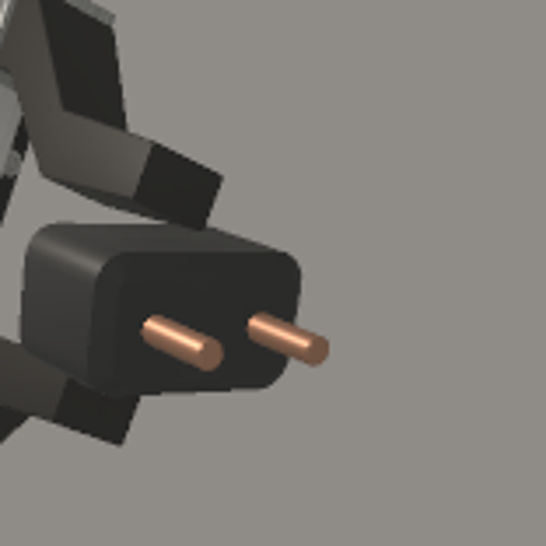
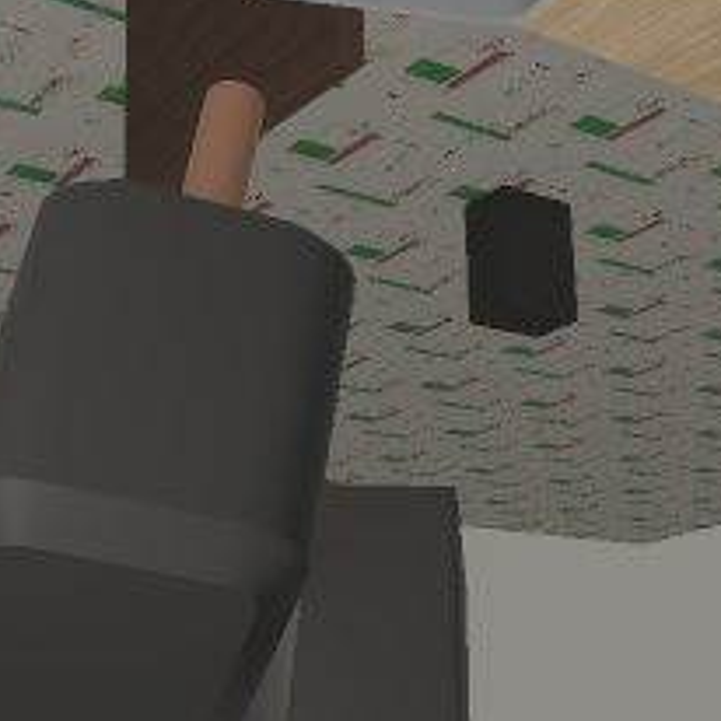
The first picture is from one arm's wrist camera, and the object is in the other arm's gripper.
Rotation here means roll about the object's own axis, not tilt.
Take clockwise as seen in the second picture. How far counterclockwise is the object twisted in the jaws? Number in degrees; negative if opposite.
-19

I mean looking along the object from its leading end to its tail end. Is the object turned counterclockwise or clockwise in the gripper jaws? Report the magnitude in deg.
counterclockwise, 19 degrees
